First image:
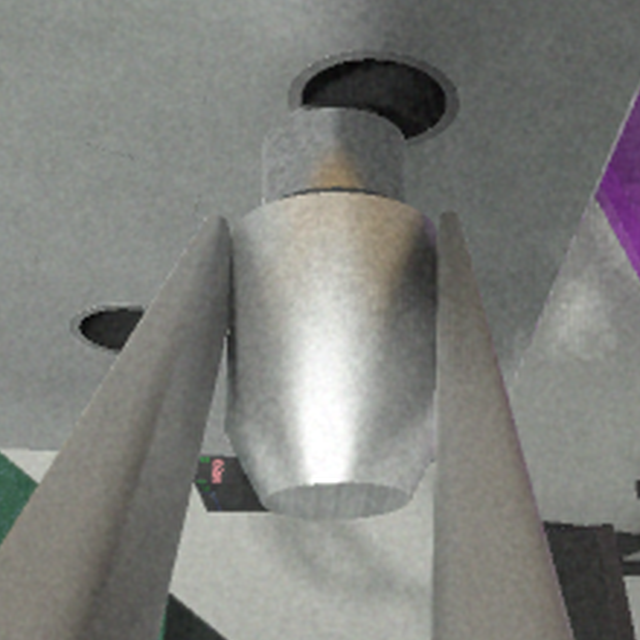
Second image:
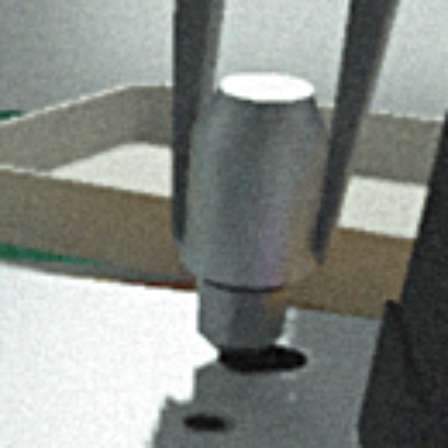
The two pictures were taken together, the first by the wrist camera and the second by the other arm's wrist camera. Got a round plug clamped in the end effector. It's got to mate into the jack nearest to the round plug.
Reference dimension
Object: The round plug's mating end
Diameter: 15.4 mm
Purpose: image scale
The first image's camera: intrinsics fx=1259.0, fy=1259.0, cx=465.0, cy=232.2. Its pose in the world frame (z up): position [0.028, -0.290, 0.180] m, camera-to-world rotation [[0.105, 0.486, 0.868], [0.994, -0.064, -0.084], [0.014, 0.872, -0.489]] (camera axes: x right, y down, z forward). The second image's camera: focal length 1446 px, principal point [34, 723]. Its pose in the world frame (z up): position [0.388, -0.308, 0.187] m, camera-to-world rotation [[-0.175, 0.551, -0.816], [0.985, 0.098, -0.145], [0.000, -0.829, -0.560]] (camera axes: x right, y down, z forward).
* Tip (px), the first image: [334, 127]
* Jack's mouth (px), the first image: [373, 102]
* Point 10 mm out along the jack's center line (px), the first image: [371, 179]
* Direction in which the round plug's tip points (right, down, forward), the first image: [-0.05, -0.90, 0.44]
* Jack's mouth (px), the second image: [261, 357]
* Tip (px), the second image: [237, 342]
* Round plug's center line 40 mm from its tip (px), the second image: [264, 99]
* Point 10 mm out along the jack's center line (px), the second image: [266, 300]
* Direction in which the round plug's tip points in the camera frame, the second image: [-0.02, 0.79, 0.61]
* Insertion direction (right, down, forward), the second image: [0.00, 0.83, 0.56]
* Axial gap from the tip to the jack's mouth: 2.6 mm
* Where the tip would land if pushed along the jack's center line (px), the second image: [236, 357]
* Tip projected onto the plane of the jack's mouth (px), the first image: [335, 108]
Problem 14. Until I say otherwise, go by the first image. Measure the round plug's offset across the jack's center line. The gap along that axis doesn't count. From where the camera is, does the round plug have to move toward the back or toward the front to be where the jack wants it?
front
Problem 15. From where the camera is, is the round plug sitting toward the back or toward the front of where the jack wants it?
back
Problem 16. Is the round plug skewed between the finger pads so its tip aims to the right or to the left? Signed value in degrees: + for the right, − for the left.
-2.1
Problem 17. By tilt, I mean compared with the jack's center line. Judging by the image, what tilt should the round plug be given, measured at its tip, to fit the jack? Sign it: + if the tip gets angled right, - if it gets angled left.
2.4°
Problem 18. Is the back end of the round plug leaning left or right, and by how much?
Right, 2.4°
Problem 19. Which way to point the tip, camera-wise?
Away from the camera.
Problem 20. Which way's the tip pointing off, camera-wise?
Toward the camera.
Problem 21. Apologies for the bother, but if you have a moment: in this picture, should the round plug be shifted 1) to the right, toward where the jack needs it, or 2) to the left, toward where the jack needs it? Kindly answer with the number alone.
1
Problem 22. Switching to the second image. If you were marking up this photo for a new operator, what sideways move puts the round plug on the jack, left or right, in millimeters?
Right, 4.4 mm
